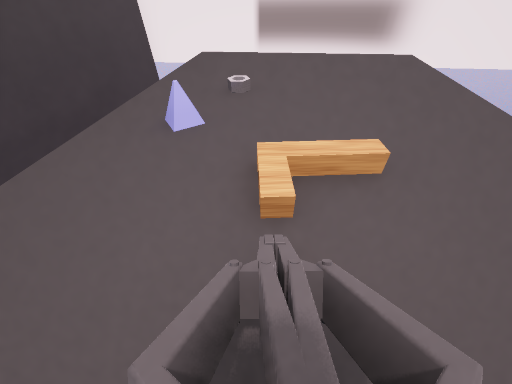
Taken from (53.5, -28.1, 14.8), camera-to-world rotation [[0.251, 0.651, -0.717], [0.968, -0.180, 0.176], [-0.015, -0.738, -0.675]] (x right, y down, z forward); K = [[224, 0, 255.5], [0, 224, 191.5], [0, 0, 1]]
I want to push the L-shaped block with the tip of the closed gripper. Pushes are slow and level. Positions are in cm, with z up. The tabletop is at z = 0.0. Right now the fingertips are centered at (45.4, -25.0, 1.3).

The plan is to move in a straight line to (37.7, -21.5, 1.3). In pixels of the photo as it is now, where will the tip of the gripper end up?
(283, 176)

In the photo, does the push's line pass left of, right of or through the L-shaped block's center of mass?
Left of it

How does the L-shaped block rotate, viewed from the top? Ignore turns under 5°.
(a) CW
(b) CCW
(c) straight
a
